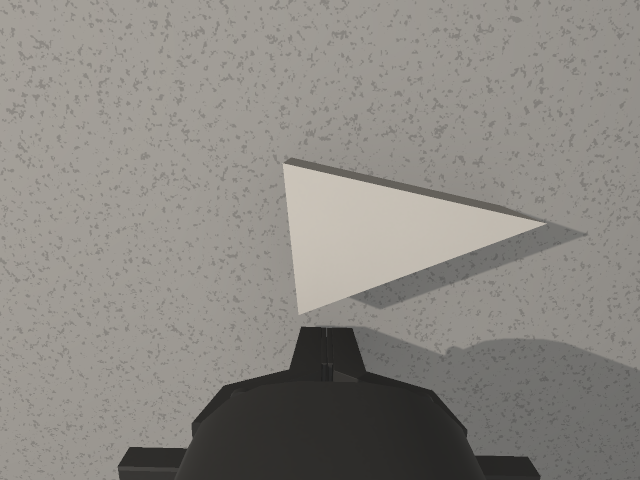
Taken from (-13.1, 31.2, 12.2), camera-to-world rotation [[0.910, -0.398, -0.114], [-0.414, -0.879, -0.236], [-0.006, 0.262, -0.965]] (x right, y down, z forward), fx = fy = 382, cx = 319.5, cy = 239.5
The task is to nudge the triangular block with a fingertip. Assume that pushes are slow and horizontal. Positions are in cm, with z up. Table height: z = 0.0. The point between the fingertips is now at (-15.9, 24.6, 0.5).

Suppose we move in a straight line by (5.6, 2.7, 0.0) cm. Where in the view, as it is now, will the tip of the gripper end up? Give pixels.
(455, 215)

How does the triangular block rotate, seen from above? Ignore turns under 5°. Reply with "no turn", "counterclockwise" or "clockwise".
counterclockwise
